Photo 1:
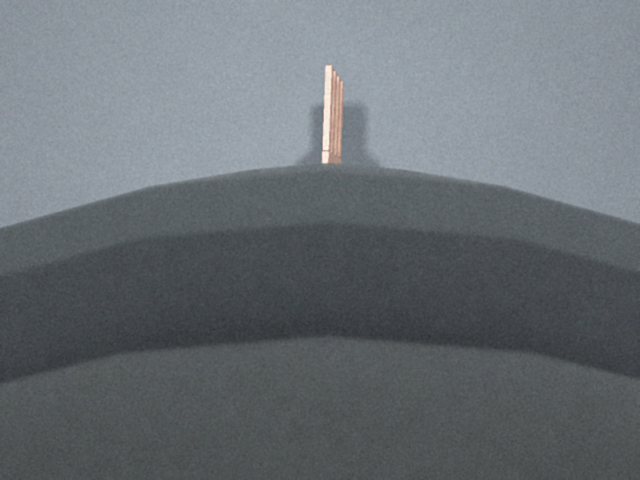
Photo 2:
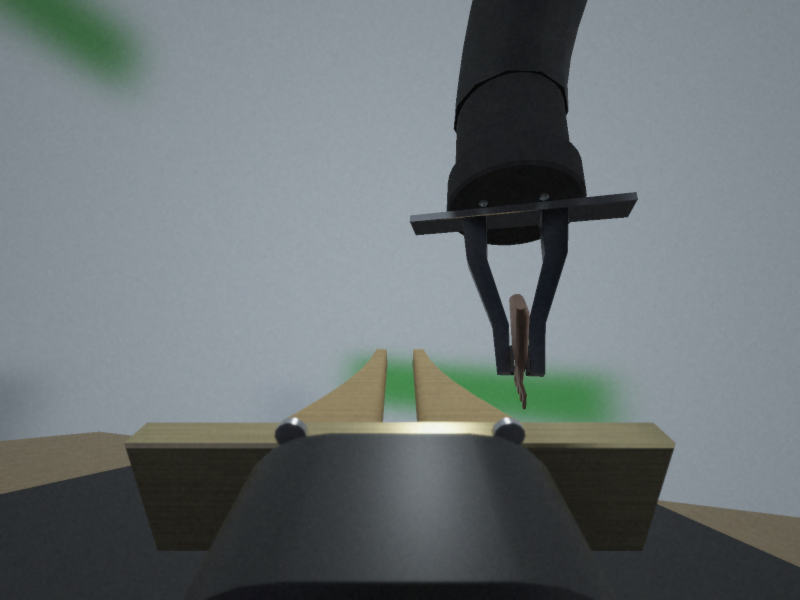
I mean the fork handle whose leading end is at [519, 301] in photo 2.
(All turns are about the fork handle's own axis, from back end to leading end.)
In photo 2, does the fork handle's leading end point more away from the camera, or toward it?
toward
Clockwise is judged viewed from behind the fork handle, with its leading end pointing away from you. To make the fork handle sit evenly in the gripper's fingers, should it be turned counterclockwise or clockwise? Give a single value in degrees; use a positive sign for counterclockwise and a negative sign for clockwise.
+15
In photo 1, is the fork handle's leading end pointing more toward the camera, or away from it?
away
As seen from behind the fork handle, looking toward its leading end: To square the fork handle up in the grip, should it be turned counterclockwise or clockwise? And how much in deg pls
15° counterclockwise
